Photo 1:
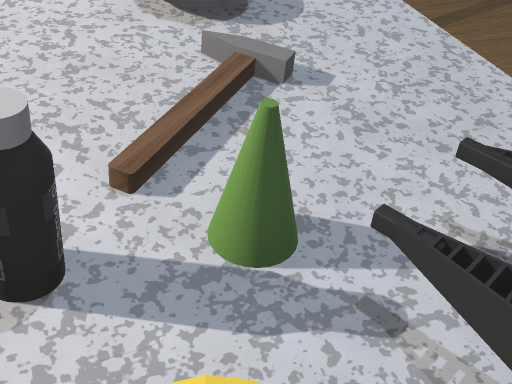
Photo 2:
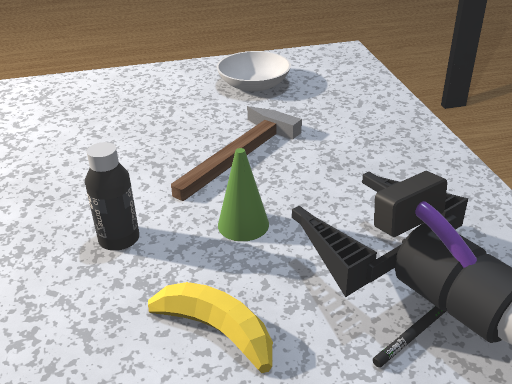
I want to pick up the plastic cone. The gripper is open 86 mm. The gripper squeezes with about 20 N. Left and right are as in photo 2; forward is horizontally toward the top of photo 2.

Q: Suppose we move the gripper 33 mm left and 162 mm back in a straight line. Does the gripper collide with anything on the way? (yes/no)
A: no
